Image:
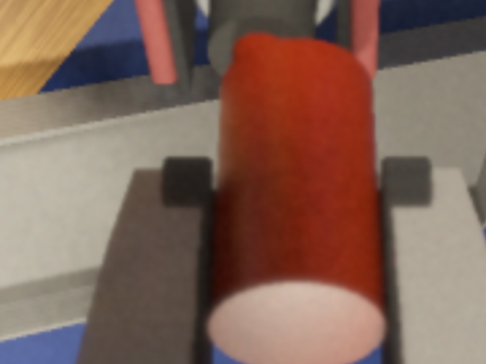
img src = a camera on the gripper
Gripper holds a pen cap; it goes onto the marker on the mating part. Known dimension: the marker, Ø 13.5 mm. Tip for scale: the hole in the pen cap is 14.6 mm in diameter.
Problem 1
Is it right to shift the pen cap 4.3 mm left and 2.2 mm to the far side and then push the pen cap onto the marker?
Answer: Yes. It's already straight, so go ahead.

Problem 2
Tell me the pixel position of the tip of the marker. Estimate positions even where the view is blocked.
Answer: [257, 98]

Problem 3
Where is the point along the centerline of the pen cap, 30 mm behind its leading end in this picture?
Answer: [296, 323]

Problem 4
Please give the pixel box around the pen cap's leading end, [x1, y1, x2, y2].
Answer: [221, 36, 373, 138]

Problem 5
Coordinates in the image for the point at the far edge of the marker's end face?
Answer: [257, 110]

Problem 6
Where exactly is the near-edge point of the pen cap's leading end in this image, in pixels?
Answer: [300, 36]

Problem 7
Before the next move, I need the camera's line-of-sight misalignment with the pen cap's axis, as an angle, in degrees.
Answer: 48 degrees

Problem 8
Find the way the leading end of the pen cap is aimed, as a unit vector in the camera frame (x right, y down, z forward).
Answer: [0.00, -0.82, 0.58]

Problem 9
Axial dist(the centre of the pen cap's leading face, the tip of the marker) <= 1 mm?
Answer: yes

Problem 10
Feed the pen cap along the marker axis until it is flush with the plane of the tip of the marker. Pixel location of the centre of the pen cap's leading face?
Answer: [297, 87]
